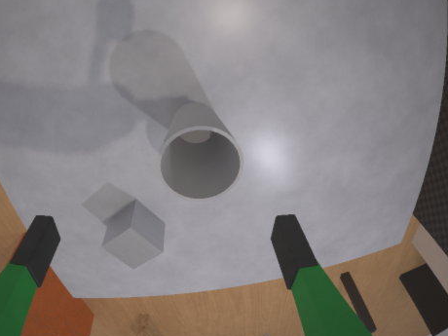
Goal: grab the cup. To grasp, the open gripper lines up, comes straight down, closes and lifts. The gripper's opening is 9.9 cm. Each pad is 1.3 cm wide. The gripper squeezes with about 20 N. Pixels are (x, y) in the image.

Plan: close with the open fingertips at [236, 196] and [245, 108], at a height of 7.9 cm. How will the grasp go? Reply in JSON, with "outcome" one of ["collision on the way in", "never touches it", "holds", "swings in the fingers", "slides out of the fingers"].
{"outcome": "slides out of the fingers"}
